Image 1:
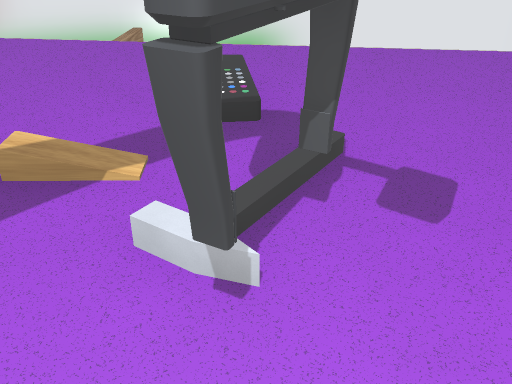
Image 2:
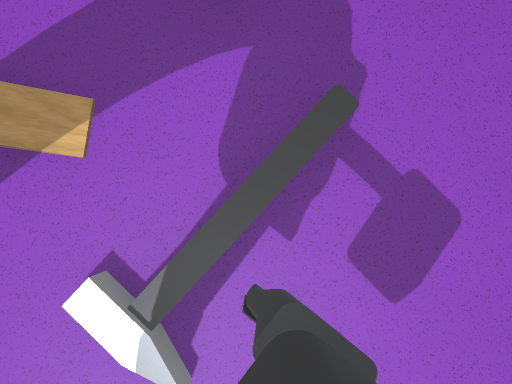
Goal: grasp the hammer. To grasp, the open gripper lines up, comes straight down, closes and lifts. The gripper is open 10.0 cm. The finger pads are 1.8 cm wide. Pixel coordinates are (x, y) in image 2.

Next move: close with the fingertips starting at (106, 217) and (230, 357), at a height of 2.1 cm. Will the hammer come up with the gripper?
No.
